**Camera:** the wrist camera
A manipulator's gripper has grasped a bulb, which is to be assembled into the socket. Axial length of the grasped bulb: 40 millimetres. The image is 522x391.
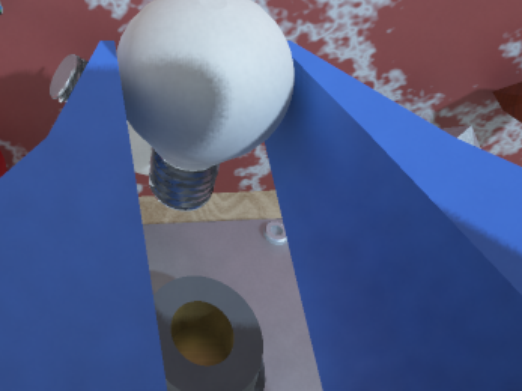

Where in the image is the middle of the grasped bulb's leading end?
(180, 184)
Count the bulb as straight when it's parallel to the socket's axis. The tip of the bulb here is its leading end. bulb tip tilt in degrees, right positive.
-4.3
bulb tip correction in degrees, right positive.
4.3
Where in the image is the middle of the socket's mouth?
(202, 331)
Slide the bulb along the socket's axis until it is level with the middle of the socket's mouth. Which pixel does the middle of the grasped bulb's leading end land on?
(173, 302)
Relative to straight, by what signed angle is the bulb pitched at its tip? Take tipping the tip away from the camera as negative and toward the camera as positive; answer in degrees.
-1.8°
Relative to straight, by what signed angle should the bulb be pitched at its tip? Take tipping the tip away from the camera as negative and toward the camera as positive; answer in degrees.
+1.8°
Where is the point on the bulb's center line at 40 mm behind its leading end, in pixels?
(212, 4)
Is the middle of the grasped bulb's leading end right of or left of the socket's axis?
Left
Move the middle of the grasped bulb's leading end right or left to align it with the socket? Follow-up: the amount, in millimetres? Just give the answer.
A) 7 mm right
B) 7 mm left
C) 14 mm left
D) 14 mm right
A
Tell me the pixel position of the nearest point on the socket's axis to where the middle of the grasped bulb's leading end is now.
(216, 214)
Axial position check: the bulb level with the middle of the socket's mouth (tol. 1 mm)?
No
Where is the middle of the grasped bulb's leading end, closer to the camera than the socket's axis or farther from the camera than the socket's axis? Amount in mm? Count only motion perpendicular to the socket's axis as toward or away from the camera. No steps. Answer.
Farther, 5 mm
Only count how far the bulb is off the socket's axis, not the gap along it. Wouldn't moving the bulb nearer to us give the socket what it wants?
Yes
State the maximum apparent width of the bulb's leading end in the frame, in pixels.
65 px
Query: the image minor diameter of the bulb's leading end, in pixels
51 px
